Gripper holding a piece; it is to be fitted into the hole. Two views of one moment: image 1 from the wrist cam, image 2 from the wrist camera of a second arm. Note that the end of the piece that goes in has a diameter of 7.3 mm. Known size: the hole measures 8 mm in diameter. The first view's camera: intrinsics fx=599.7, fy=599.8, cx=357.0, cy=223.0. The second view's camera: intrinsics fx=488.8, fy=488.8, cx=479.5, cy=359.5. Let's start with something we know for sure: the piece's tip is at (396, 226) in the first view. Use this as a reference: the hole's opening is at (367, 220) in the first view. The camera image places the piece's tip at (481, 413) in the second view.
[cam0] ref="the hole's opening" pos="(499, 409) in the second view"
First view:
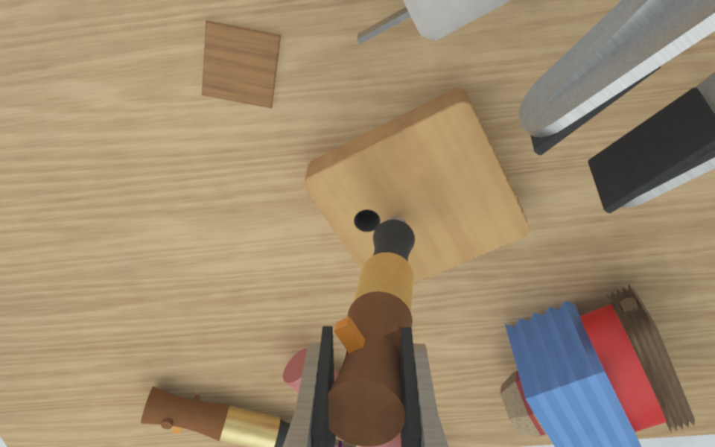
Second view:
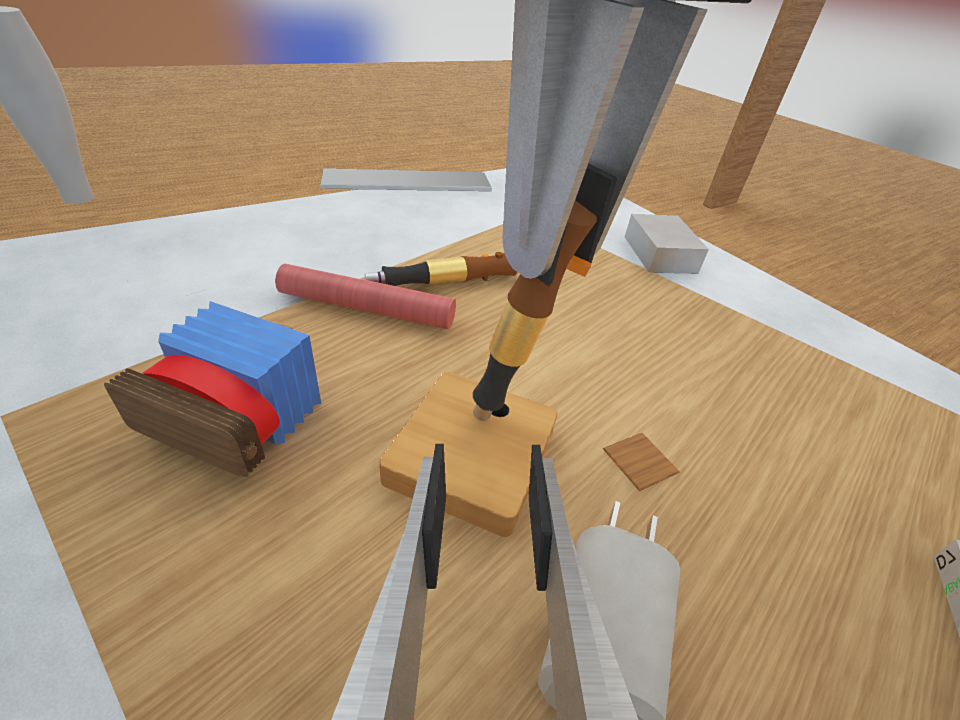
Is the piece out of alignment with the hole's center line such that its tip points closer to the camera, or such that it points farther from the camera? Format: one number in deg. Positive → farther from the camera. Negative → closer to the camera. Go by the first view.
10

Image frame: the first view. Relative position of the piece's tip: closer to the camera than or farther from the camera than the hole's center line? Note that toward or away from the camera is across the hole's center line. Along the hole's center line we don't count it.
farther

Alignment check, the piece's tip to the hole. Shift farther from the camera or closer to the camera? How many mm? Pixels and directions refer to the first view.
1 mm closer

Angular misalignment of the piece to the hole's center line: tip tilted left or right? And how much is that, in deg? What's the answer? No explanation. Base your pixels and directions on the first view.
6 deg right

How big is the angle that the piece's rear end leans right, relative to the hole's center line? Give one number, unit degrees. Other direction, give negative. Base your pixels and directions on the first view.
-6
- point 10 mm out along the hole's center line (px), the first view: (366, 237)
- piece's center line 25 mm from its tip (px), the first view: (390, 259)
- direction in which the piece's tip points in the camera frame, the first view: [0.13, -0.38, 0.92]
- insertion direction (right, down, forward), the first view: [0.02, -0.53, 0.85]
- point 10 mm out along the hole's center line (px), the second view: (501, 392)
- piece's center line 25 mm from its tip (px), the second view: (499, 371)
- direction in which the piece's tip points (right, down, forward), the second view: [-0.27, 0.69, 0.67]
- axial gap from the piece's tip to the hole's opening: 3 mm
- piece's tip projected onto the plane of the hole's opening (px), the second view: (480, 418)
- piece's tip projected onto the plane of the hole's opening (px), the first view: (395, 222)

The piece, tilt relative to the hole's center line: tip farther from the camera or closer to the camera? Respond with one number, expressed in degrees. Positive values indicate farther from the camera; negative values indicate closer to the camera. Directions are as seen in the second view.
2

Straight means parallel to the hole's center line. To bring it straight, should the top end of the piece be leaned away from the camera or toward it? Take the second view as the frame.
Lean it 2 degrees away from the camera.

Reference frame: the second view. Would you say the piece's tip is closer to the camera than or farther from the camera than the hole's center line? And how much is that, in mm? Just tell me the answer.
6 mm closer

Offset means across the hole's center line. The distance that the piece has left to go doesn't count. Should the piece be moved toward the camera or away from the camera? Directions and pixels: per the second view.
away from the camera
